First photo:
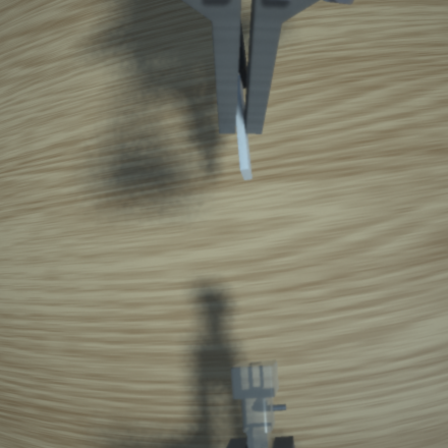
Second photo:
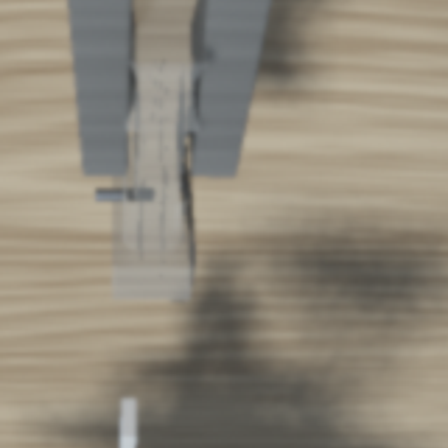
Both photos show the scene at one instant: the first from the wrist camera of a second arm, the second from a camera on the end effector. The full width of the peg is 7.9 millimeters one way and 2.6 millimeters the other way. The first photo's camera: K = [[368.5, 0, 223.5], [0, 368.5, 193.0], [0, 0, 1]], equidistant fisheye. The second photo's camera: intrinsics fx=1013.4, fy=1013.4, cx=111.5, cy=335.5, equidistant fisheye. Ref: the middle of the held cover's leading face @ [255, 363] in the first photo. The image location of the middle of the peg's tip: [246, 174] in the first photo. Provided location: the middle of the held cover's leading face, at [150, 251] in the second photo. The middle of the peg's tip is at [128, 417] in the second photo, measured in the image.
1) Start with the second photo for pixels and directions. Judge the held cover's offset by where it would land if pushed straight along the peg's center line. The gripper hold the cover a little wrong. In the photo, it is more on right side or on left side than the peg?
Right side

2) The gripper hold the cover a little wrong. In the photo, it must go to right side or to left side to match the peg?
Left side
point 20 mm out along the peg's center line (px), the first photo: [251, 237]
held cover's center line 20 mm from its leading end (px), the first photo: [259, 432]
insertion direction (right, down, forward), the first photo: [-0.06, -0.92, 0.38]
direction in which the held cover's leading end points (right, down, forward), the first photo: [-0.06, -0.92, 0.38]
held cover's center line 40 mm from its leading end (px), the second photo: [165, 44]
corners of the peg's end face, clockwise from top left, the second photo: [121, 398], [135, 398], [135, 436], [122, 436]
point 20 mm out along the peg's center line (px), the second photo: [131, 368]
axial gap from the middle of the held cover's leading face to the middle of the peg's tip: 56.1 mm
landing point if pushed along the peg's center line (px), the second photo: [137, 418]
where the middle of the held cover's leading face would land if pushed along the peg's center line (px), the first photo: [240, 175]
